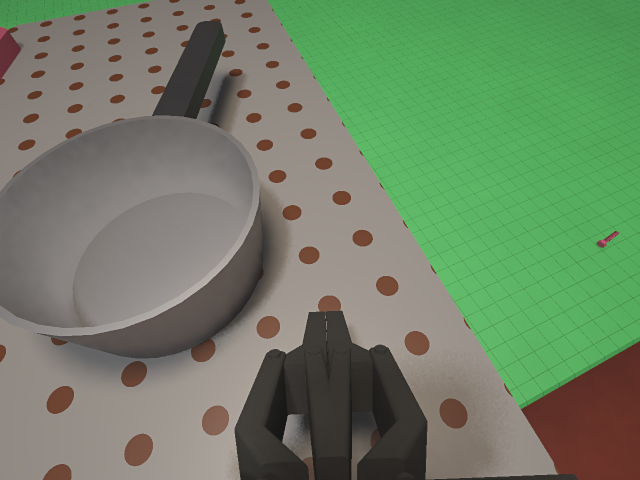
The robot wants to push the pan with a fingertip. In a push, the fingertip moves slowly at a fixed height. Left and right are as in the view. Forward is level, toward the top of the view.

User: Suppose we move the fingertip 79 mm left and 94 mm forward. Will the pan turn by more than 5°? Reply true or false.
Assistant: true

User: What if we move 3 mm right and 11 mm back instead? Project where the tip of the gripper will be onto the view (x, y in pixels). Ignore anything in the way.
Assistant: (332, 354)

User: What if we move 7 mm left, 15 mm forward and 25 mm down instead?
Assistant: (314, 321)

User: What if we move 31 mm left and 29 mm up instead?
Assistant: (252, 309)

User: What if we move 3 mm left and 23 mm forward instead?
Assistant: (320, 289)

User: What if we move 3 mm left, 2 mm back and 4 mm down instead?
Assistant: (320, 338)

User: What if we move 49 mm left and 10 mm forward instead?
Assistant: (231, 313)
